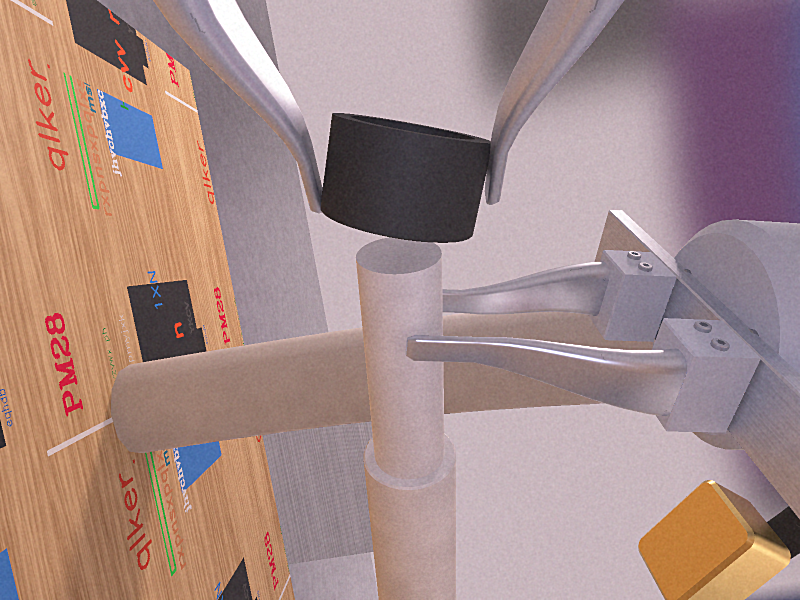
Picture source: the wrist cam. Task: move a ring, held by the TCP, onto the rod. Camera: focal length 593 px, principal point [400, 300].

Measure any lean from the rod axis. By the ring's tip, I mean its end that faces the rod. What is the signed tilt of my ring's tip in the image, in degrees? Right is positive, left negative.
-13°
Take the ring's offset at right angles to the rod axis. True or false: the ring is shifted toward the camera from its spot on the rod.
True
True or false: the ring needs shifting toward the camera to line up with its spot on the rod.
False
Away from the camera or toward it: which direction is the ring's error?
Toward the camera.
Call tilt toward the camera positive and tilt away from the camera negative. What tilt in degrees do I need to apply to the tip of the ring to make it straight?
-10°
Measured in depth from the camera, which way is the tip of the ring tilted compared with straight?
Toward the camera
